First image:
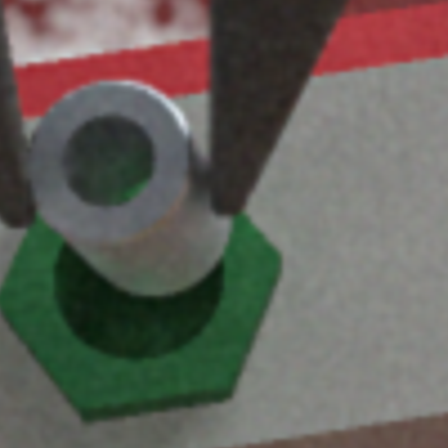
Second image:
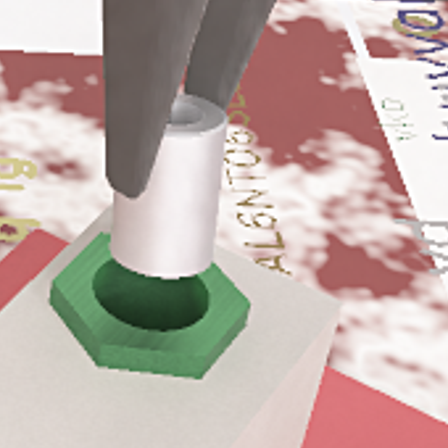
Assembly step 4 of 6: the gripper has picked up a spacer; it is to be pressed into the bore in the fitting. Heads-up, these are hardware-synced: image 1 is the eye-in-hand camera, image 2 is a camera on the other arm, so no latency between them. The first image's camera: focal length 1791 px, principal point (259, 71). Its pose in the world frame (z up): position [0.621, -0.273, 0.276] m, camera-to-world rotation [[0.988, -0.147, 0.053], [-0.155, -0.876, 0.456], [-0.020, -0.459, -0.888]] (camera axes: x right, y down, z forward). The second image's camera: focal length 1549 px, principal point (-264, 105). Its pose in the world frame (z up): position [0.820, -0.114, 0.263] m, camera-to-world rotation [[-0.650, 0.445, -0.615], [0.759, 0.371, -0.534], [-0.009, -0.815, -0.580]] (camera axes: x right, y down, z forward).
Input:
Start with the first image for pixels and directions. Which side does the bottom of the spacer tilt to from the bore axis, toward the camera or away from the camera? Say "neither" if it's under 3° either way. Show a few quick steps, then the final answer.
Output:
Bottom at (156, 220)
20 mm back along its center line: (121, 177)
If it were straight, that would be at (142, 147)
The difference has a component of 23.3 px toward the camera
At about 8.68 px/mm, that's 23.3 / 8.68 = 2.7 mm
Its back end leans asin(2.7 / 20) = 8° that way, so its bottom points away from the camera
Answer: Away
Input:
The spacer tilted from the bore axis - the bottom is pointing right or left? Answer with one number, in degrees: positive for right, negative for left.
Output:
8
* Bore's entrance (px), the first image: (138, 277)
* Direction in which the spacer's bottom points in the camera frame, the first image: [0.13, 0.31, 0.94]
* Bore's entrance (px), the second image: (150, 291)
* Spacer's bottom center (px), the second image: (161, 251)
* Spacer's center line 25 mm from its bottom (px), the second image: (173, 121)
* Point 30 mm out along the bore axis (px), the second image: (176, 159)
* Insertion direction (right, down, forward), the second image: [0.01, 0.81, 0.58]
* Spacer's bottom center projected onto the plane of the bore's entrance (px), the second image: (150, 305)
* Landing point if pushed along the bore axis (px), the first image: (163, 260)
